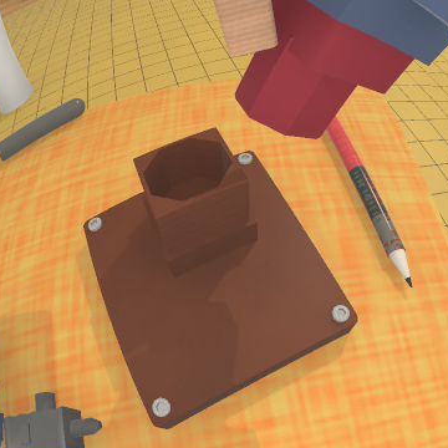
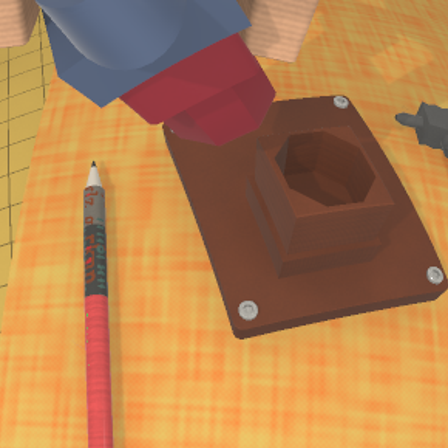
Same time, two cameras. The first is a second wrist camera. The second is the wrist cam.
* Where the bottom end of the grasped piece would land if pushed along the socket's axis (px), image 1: (276, 160)
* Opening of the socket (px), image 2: (326, 166)
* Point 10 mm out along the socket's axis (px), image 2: (332, 143)

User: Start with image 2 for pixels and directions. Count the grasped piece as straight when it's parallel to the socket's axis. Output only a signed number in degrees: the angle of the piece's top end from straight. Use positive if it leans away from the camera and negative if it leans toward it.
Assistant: -11

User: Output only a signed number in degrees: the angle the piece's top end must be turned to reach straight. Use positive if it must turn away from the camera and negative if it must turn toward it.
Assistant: 11
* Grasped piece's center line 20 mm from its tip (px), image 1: (318, 52)
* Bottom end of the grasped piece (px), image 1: (281, 112)
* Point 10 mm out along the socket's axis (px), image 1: (182, 143)
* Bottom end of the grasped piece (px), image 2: (222, 103)
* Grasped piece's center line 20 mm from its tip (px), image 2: (180, 53)
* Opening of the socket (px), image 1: (186, 166)

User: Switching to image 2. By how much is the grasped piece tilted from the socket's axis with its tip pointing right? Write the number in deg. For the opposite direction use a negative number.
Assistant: 21

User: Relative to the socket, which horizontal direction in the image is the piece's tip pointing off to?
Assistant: Right
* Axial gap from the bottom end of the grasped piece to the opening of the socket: 1.94 cm
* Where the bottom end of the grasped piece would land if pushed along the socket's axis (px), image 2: (224, 153)
